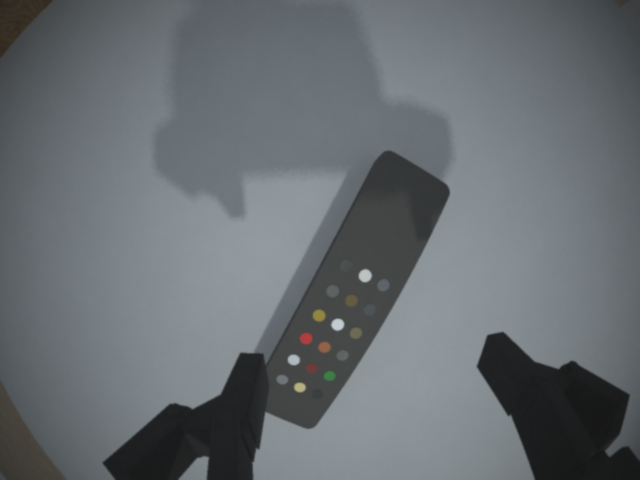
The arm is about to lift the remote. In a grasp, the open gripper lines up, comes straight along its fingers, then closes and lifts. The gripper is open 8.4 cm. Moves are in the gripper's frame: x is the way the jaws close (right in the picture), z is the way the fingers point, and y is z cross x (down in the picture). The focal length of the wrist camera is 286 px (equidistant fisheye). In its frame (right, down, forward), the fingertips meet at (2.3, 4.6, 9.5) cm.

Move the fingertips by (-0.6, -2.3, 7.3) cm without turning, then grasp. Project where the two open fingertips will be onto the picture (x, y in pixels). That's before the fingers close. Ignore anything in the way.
(271, 245) and (418, 240)

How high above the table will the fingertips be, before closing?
1.6 cm

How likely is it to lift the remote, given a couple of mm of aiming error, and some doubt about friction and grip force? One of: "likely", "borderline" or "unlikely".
unlikely
